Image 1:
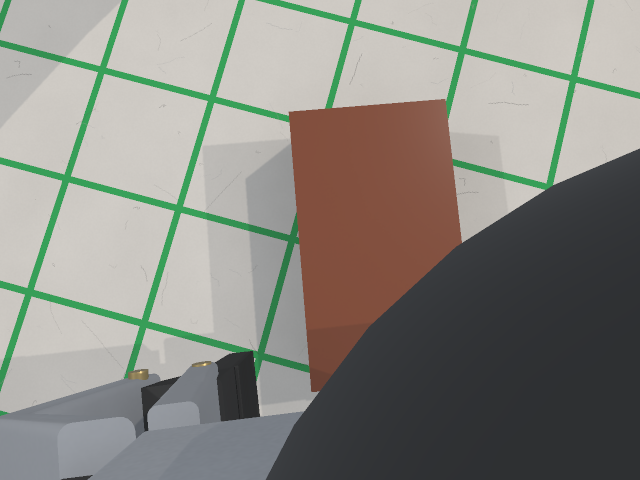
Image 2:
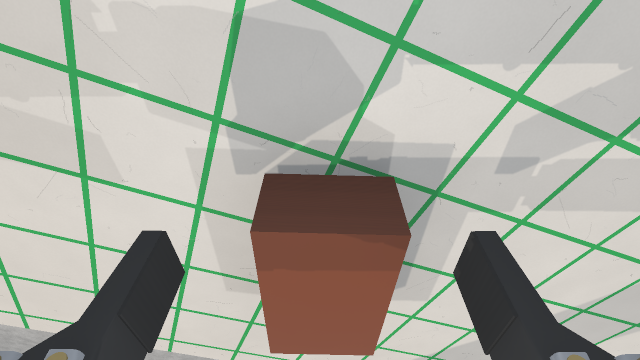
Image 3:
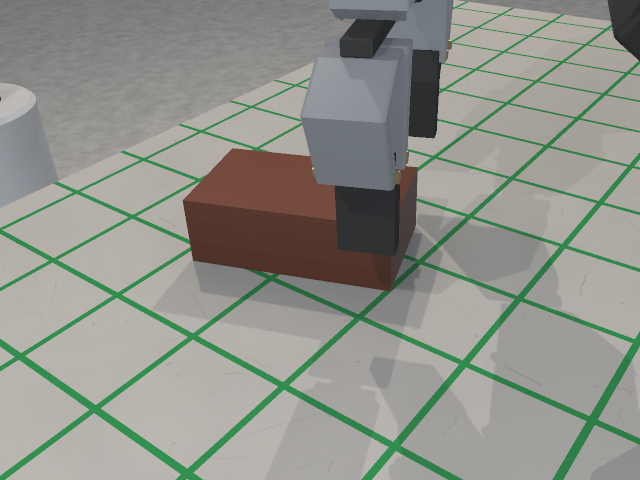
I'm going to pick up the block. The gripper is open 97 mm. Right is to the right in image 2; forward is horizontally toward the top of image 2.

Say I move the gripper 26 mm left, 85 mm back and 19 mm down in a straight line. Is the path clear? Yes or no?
No
